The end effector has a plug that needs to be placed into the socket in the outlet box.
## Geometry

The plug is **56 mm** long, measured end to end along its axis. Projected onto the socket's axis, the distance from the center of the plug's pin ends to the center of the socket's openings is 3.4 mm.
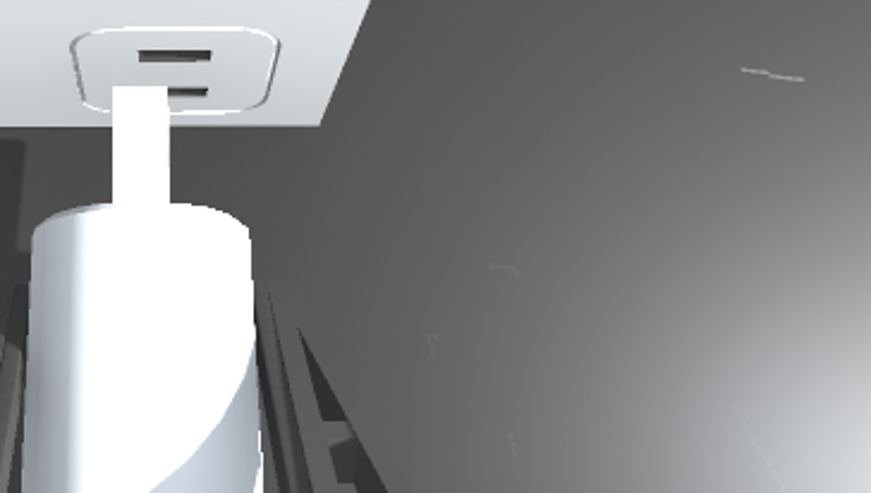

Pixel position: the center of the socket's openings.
(174, 74)
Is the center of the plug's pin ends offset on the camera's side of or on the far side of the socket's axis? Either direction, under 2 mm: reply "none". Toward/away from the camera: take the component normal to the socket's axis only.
none
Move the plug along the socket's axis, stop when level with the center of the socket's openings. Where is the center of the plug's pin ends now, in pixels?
(139, 78)
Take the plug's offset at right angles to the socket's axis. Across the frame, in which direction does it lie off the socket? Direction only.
left
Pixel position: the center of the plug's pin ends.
(139, 105)
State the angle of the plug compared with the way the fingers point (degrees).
46
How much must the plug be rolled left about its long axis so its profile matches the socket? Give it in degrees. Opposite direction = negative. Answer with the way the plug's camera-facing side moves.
2
